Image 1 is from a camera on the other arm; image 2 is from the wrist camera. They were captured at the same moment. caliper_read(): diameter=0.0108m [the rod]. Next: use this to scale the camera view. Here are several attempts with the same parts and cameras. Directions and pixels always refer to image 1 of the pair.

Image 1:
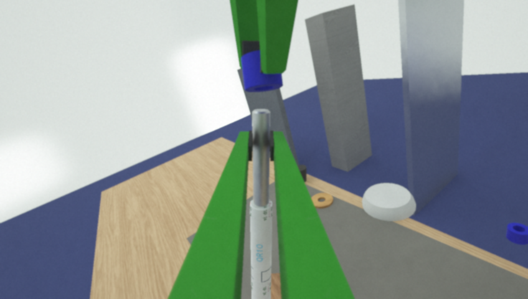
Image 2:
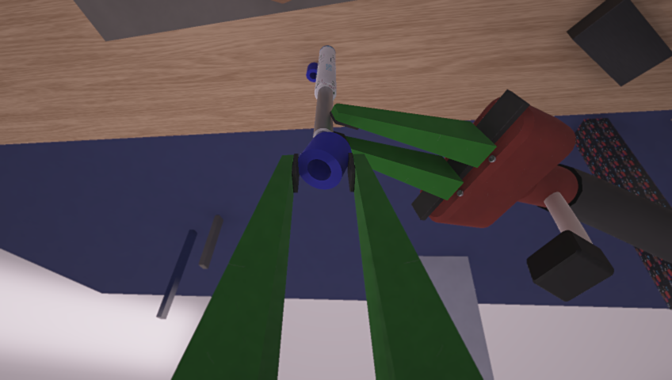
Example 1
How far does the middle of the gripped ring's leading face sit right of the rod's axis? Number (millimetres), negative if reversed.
1.6
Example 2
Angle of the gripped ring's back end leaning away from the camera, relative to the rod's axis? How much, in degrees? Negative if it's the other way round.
16
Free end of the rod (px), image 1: (261, 110)
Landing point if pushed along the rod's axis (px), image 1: (263, 111)
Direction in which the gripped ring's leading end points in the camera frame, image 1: [0.12, 0.99, 0.05]

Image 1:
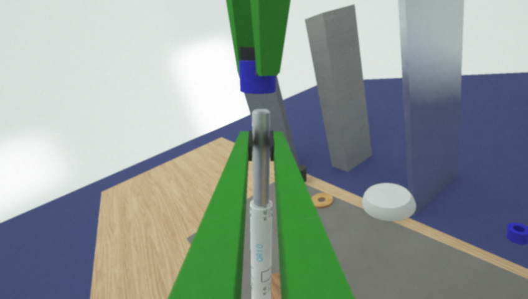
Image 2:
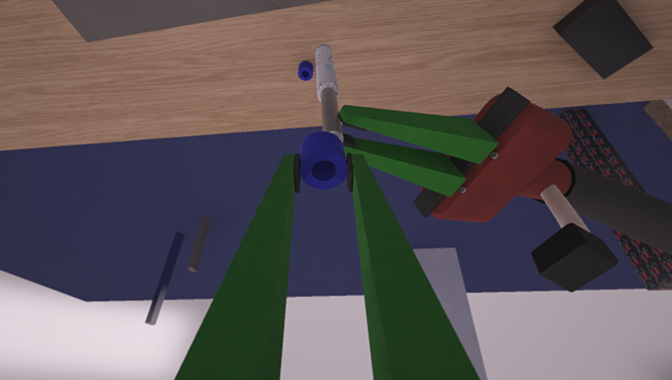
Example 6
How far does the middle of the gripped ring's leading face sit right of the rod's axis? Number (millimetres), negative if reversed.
-2.1
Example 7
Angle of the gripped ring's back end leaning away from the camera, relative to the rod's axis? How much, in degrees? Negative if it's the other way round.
-1
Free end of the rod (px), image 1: (261, 110)
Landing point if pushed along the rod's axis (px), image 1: (257, 108)
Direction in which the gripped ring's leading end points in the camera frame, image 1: [-0.01, 0.94, 0.35]

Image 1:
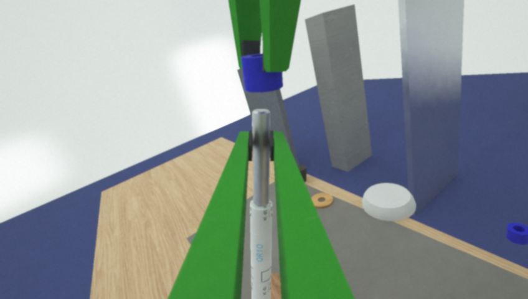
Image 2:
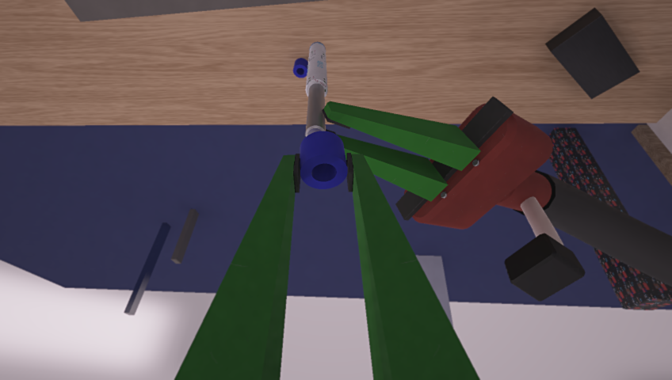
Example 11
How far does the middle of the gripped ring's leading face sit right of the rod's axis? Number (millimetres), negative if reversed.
1.6
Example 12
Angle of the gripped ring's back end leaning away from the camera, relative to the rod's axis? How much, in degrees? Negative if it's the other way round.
-6
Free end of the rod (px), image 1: (261, 110)
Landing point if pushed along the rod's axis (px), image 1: (263, 111)
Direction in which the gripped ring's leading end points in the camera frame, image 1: [0.09, 0.90, 0.42]

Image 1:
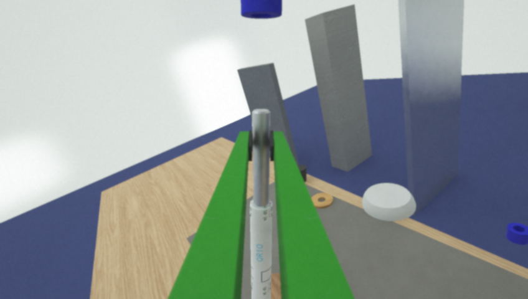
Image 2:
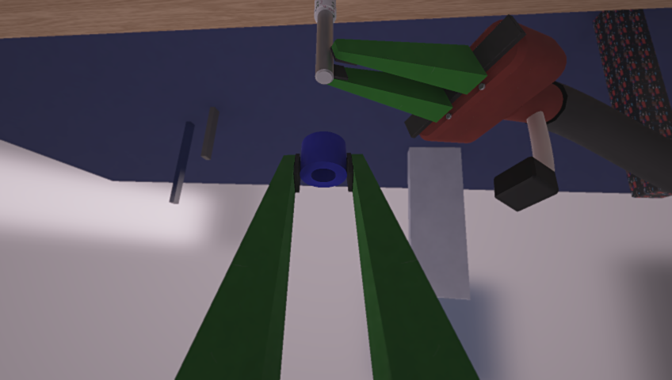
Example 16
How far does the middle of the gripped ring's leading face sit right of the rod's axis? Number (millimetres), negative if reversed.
0.1
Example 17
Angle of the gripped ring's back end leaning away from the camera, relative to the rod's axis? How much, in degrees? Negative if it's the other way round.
0
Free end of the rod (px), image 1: (261, 110)
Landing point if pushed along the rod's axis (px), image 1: (261, 110)
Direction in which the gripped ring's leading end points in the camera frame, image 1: [0.00, 0.95, 0.33]

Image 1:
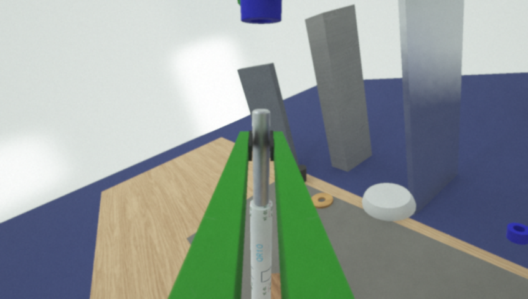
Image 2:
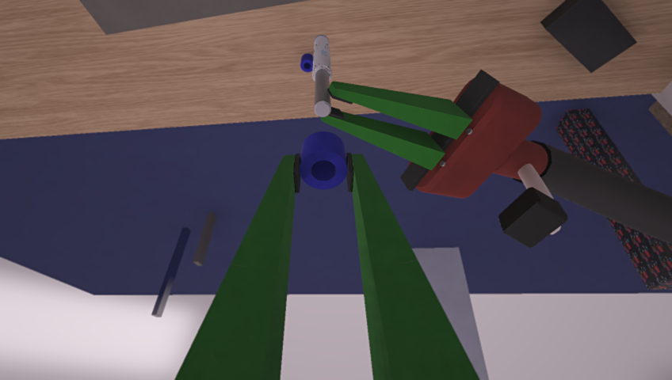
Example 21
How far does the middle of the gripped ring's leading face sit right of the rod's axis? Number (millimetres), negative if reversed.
0.0
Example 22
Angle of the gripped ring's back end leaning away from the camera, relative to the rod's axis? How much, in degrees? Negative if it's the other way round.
0
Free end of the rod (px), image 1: (261, 110)
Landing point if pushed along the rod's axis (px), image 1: (261, 110)
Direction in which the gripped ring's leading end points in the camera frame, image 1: [0.00, 0.95, 0.33]
